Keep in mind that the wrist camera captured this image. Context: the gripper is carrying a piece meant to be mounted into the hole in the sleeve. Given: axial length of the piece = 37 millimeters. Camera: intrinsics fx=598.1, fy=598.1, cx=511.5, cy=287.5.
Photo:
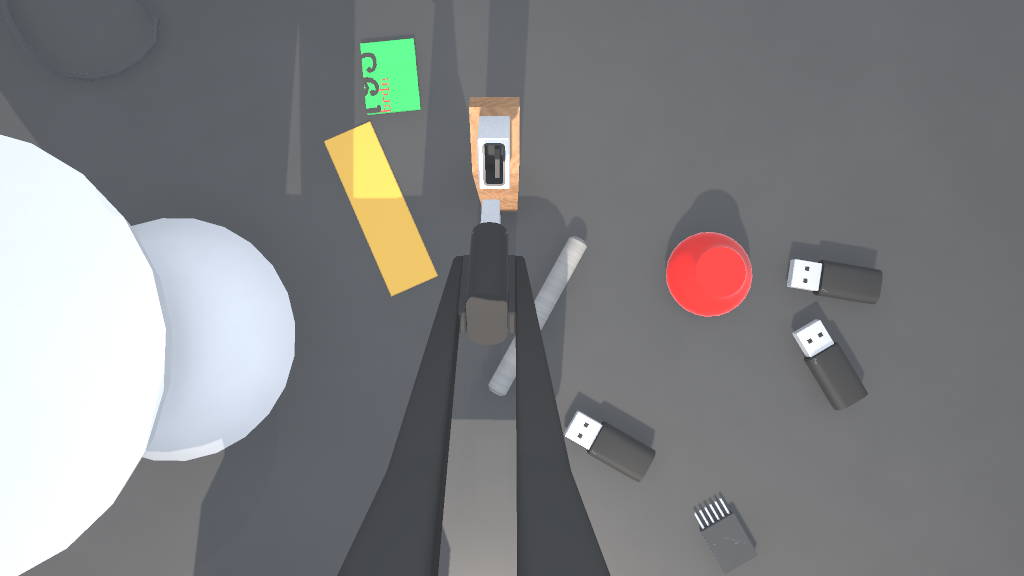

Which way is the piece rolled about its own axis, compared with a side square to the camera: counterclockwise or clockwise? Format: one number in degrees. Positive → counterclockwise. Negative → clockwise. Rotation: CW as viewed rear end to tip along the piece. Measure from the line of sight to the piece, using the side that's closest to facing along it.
3

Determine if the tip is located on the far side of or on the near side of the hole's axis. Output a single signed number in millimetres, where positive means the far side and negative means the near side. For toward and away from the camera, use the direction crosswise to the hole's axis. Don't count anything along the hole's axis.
0
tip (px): x=491, y=218
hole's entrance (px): x=494, y=165
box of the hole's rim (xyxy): [484, 145, 503, 183]
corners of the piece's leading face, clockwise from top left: x=482, y=199, x=500, y=199, x=500, y=237, x=483, y=237
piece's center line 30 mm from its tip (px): x=488, y=297
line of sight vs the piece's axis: 35 degrees
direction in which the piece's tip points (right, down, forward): [0.00, -0.66, 0.75]
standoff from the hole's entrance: 27 mm
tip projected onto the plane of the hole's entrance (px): x=493, y=164
